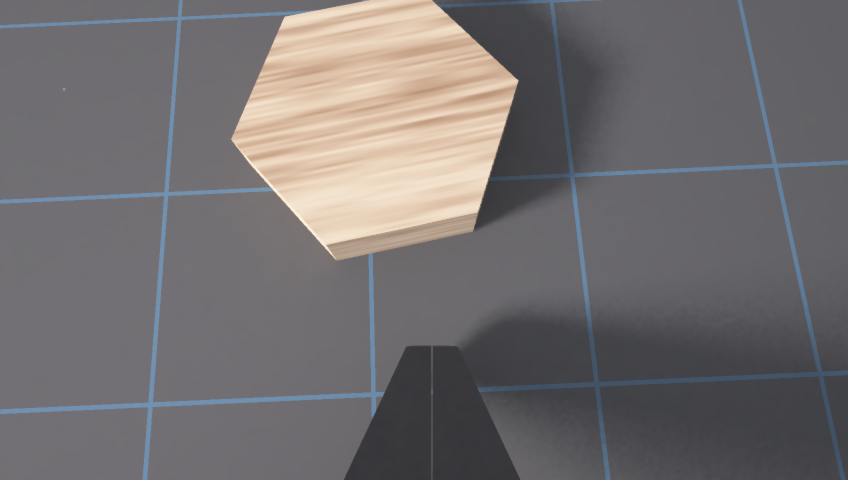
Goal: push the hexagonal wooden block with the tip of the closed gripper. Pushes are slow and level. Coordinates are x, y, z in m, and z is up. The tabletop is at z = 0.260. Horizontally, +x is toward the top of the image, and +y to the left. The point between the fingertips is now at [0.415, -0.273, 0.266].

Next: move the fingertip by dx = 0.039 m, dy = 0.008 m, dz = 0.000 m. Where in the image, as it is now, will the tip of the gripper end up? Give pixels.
[393, 181]

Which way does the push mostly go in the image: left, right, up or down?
up

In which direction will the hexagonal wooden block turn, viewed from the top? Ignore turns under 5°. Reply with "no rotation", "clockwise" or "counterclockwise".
no rotation

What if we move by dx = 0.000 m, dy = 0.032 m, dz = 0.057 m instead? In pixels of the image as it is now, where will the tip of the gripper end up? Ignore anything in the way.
[136, 330]

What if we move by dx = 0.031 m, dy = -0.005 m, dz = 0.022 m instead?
[458, 177]
